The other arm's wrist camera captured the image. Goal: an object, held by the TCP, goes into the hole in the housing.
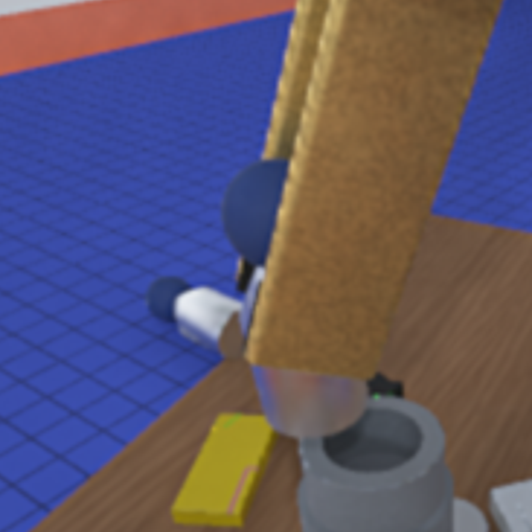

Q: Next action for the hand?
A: Tilt the object's back end 3° to the right, pivoting on its bottom. Shift the object 10.9 mm to the right. Then push it straight in.
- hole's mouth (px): (372, 438)
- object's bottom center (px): (317, 405)
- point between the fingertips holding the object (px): (301, 328)
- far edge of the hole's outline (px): (368, 408)
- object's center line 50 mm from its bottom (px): (270, 176)
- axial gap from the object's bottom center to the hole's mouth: 10.4 mm
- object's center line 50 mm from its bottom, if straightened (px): (287, 173)
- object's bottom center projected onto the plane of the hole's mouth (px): (321, 442)
